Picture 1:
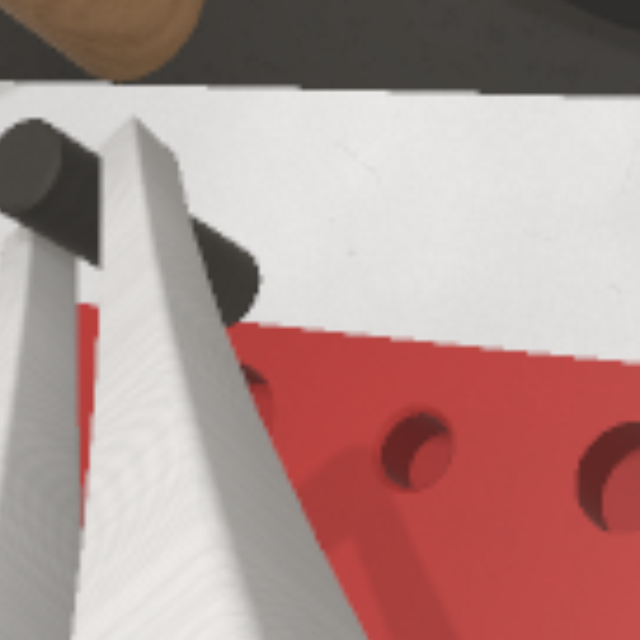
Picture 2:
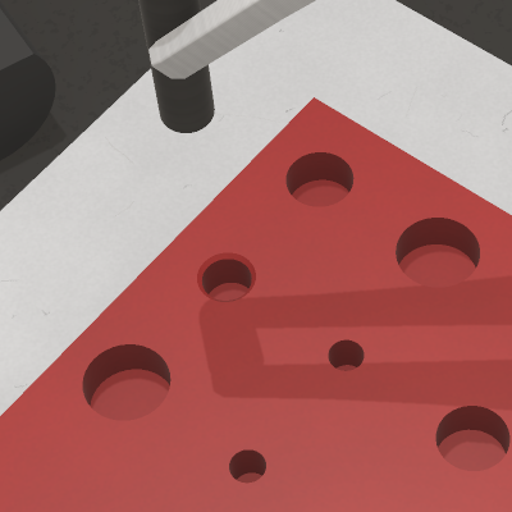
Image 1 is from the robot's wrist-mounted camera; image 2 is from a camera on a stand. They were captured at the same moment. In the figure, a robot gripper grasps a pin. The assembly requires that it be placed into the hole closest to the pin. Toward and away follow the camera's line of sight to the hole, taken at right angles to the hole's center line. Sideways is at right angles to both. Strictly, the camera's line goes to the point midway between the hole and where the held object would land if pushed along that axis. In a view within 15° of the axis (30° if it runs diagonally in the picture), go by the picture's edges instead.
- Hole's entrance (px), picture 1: (412, 448)
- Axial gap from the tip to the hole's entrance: 42.9 mm
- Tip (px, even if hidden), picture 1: (225, 289)
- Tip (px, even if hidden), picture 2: (187, 112)
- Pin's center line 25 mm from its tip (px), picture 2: (169, 5)
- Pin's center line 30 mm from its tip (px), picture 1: (30, 171)
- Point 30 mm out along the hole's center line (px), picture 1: (283, 364)
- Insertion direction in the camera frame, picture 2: [0.02, 0.50, 0.86]
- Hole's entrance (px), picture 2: (226, 277)
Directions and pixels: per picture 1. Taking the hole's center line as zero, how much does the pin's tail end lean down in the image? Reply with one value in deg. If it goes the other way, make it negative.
2
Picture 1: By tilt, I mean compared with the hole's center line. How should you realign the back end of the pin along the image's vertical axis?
Tilt it up
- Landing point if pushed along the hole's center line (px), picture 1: (418, 422)
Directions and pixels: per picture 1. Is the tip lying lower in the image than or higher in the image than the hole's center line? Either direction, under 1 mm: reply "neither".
Higher
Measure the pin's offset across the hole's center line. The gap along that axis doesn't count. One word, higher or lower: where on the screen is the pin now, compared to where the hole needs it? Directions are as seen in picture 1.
higher
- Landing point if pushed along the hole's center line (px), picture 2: (212, 268)
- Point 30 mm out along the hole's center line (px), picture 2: (211, 173)
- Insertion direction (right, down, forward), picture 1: [0.56, 0.41, 0.72]
